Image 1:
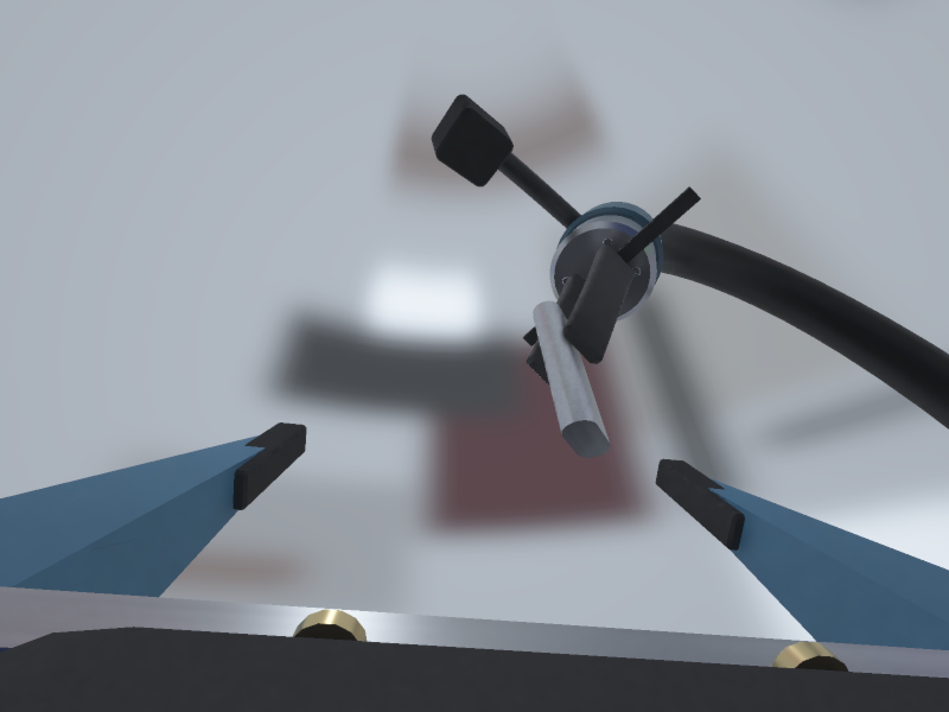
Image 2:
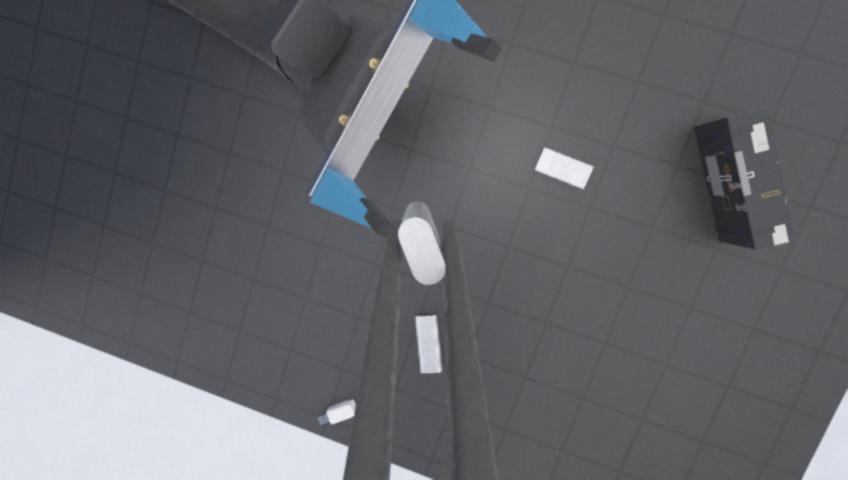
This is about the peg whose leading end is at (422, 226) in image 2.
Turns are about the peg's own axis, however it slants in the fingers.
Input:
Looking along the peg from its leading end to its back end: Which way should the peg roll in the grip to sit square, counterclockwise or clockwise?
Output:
counterclockwise
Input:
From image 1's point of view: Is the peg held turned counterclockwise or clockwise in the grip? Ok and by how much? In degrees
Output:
21 degrees clockwise
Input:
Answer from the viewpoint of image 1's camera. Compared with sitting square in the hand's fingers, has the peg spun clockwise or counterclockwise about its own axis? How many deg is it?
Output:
21 degrees clockwise
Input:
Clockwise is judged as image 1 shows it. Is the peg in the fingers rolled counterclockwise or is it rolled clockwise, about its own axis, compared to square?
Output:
clockwise
